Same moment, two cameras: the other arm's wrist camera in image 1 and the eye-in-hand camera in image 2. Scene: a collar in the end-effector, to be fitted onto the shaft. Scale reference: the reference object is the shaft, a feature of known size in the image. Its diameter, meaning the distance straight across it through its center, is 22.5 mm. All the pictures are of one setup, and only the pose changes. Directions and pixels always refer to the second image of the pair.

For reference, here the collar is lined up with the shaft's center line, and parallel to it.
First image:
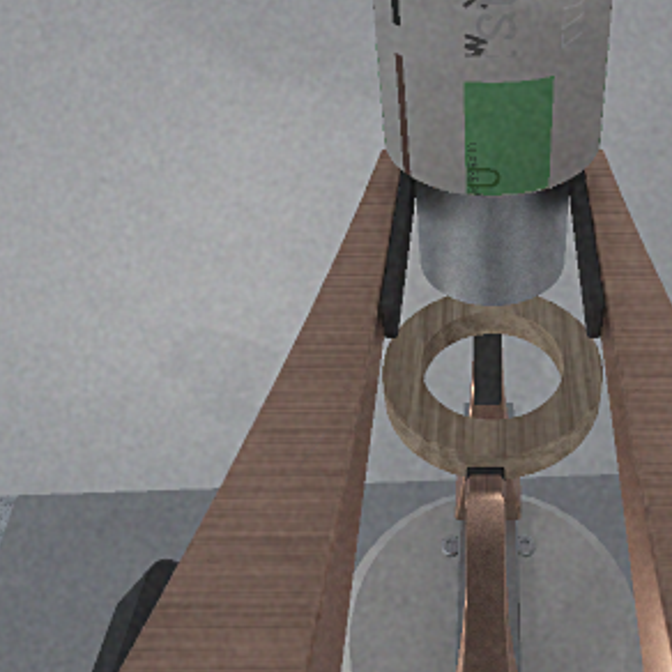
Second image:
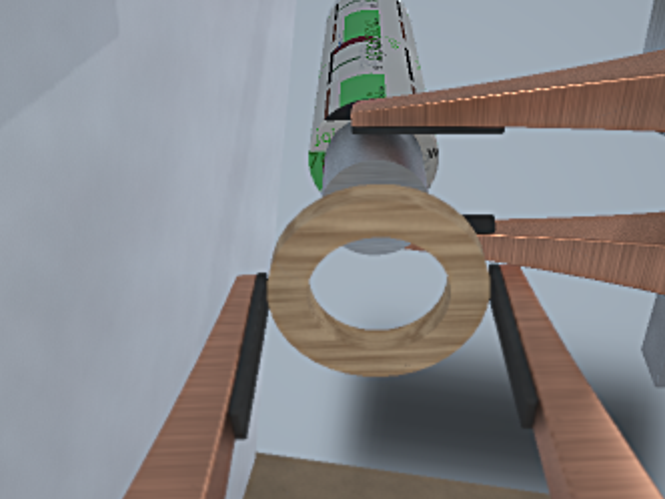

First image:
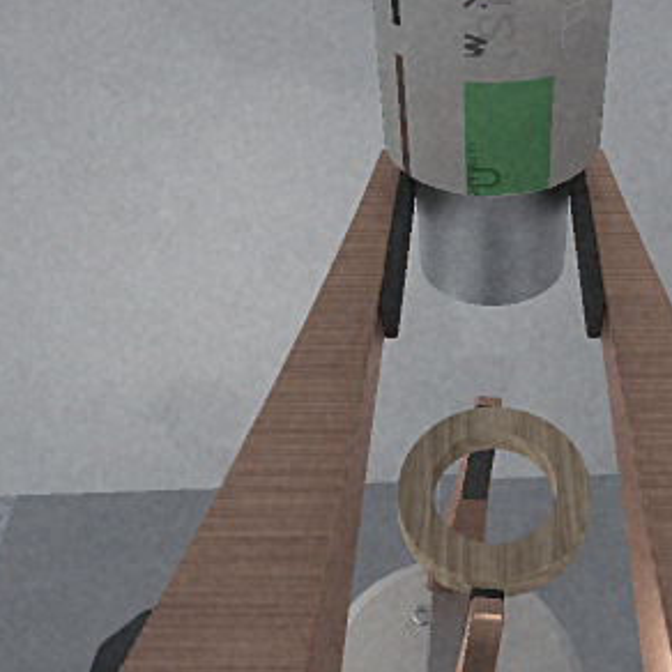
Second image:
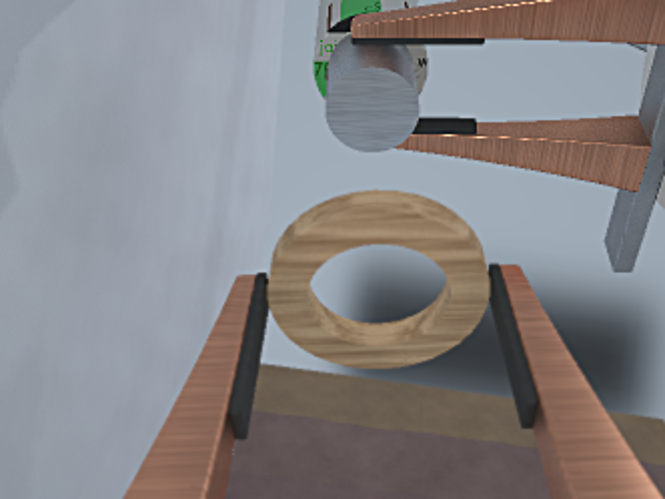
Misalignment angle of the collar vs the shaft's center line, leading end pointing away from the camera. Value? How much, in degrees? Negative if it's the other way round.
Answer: 0
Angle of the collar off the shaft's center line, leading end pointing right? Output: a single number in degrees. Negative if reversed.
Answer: 0
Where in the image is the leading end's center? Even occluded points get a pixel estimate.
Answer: (378, 276)
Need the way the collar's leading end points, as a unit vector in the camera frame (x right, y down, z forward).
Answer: [-0.03, -0.69, 0.73]

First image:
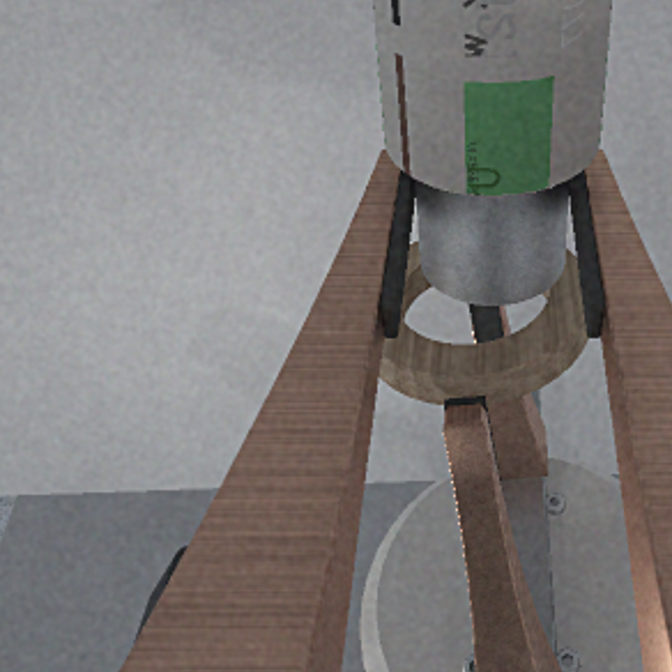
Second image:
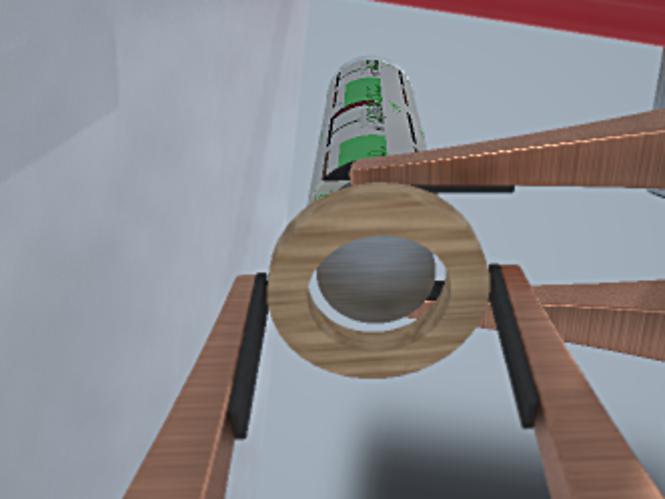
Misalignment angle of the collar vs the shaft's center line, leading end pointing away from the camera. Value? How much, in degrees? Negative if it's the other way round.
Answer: -5
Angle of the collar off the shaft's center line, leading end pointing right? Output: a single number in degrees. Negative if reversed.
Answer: -3
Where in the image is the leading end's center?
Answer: (377, 278)
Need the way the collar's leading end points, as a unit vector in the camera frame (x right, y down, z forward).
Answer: [-0.08, -0.57, 0.82]

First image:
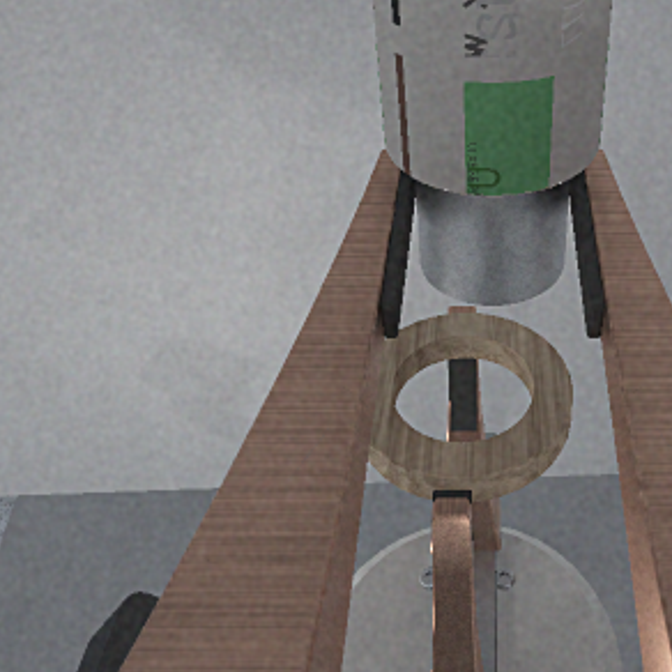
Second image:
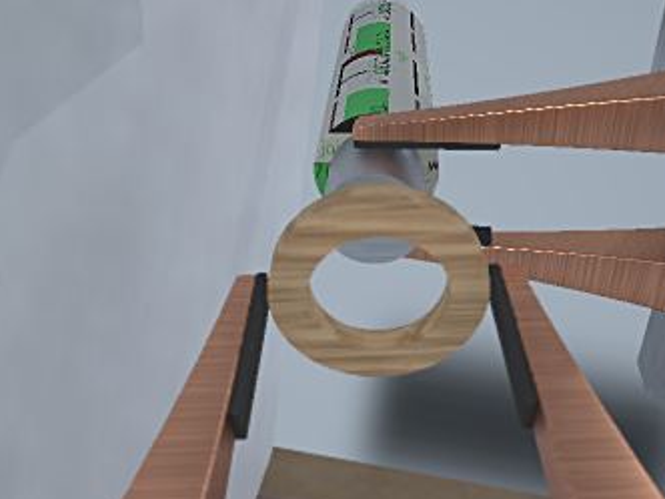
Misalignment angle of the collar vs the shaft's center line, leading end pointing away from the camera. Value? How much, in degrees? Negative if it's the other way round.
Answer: 0
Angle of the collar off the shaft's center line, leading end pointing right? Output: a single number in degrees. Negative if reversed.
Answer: -3
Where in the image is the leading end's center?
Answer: (378, 277)
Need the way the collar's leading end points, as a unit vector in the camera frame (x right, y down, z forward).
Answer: [-0.02, -0.60, 0.80]

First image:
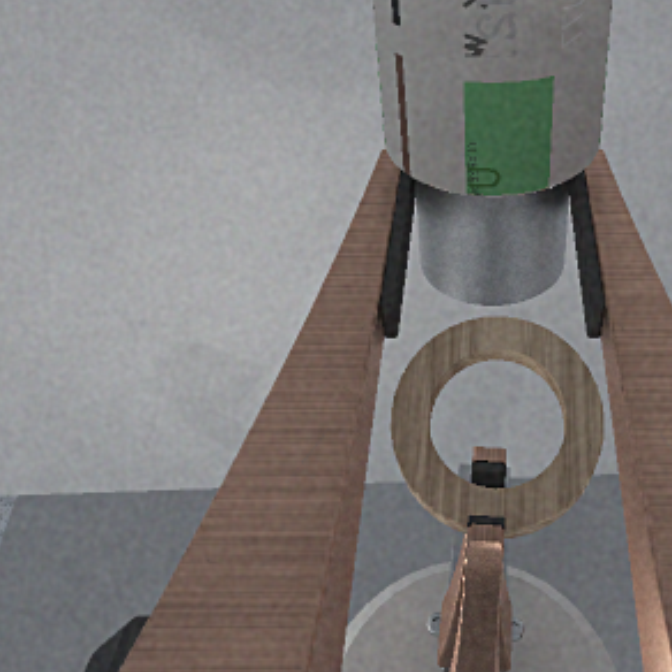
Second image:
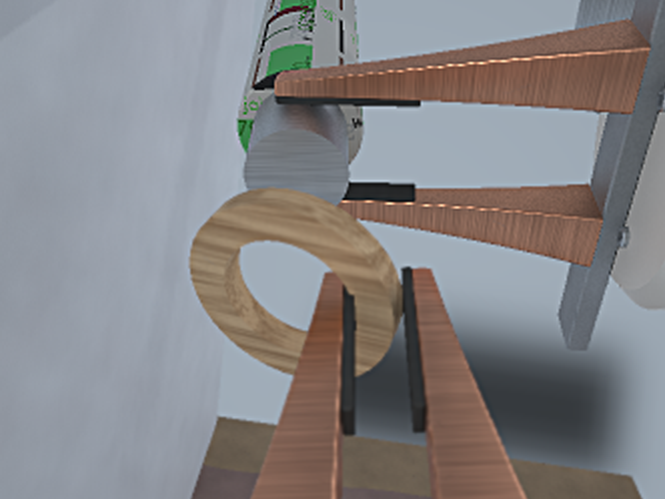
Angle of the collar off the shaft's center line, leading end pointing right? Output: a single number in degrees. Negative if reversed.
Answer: 22
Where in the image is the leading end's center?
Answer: (301, 280)
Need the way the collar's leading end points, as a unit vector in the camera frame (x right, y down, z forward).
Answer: [0.33, -0.59, 0.74]

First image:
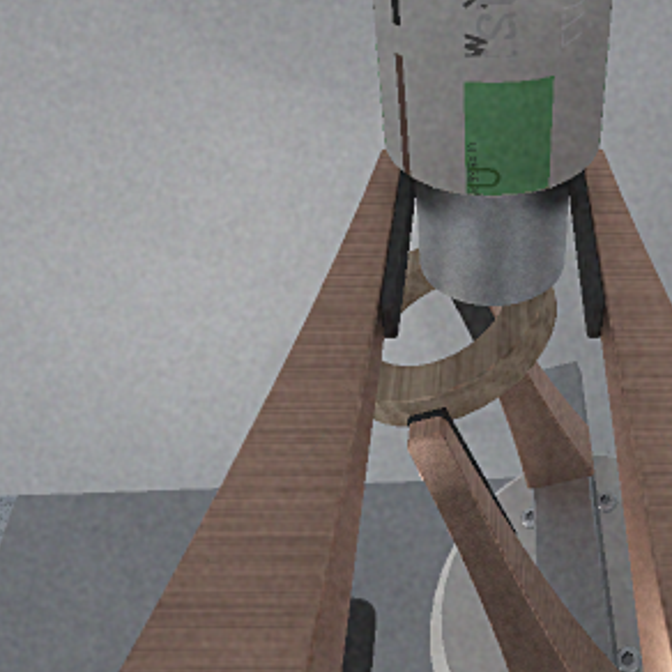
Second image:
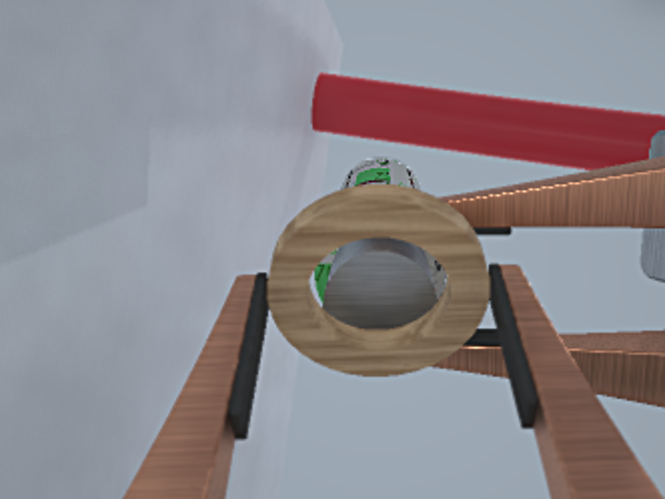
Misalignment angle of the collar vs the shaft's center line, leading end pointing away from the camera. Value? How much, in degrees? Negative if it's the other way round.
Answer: -20
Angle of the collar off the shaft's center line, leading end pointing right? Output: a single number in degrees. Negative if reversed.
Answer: -2
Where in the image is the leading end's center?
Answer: (378, 277)
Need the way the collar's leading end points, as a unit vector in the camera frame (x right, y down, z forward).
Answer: [-0.02, -0.60, 0.80]
